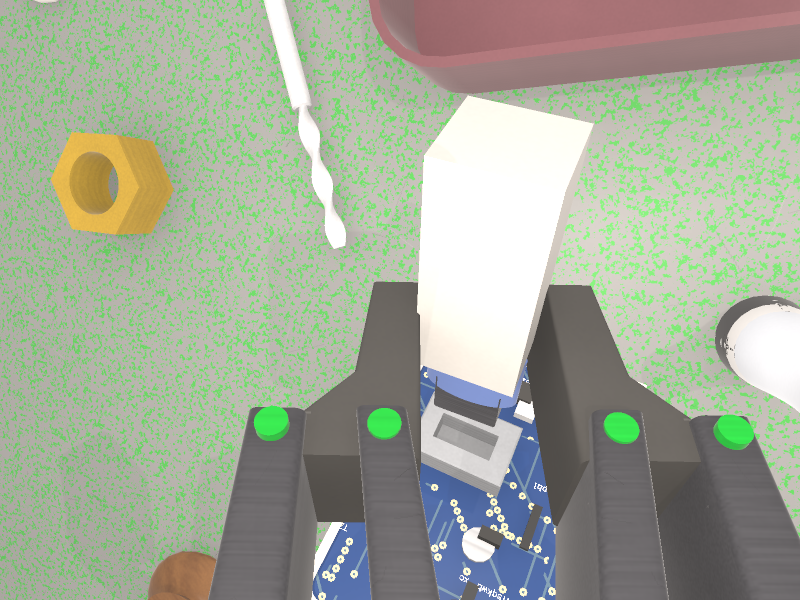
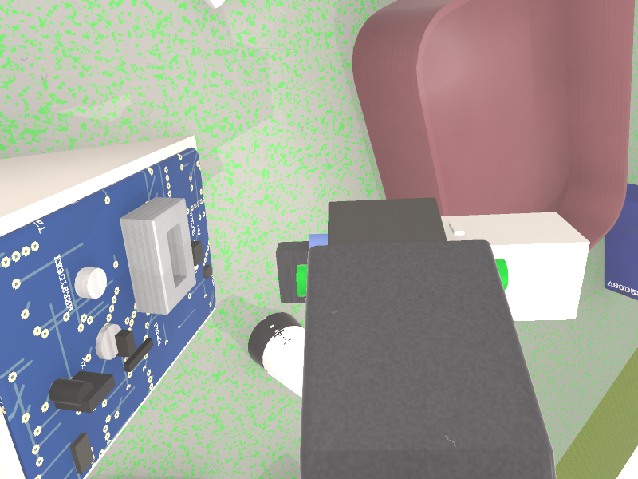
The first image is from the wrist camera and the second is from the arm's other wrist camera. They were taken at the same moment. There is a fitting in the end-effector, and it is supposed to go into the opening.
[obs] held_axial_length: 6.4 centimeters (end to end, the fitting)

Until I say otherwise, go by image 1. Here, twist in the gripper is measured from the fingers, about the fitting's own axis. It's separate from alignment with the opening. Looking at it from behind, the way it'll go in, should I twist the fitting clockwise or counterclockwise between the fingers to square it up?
counterclockwise
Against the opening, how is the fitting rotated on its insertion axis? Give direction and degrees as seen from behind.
Anticlockwise 2°
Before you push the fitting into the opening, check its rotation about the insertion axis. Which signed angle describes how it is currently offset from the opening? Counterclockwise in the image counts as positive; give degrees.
+2°
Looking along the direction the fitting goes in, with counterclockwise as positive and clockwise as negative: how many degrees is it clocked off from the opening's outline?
2°
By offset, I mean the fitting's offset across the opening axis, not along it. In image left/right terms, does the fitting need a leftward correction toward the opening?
No
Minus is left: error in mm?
-0.7 mm
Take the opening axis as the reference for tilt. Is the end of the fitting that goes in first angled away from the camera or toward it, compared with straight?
toward
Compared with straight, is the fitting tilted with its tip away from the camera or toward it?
It's tilted with its tip toward the camera.
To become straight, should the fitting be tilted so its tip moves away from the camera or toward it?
It should be tilted so its tip moves away from the camera.
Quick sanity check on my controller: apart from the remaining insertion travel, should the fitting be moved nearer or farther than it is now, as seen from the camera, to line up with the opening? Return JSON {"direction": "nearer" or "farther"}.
{"direction": "farther"}
